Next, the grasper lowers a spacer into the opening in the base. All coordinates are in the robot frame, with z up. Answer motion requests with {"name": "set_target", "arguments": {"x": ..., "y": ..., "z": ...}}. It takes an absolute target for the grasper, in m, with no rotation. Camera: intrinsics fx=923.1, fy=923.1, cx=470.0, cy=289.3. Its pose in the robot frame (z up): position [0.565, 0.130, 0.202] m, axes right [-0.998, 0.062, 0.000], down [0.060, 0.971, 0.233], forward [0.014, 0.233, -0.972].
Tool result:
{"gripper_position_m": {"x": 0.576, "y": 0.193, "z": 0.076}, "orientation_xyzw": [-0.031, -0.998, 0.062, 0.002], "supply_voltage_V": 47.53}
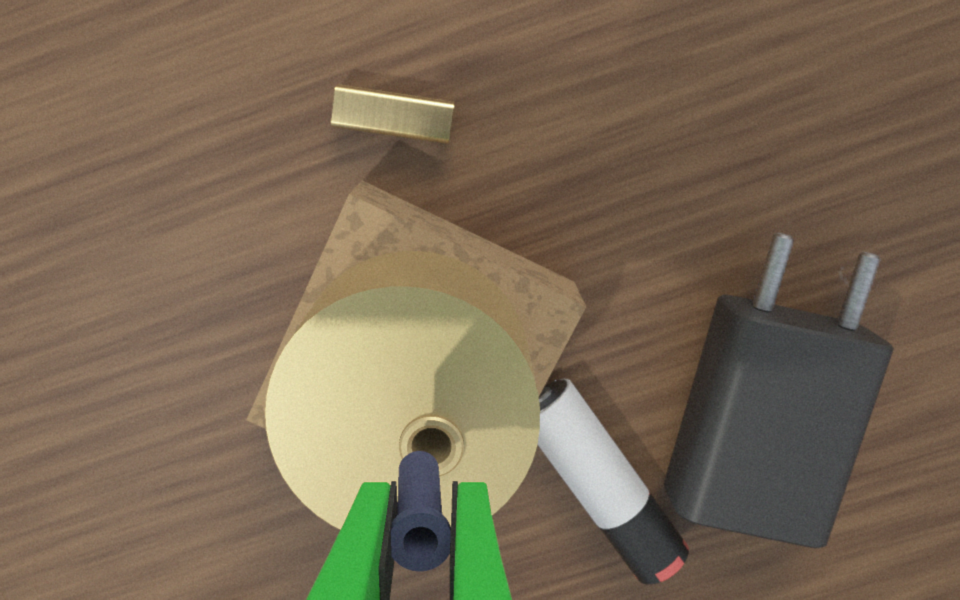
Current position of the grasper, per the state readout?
{"x": 0.576, "y": 0.193, "z": 0.076}
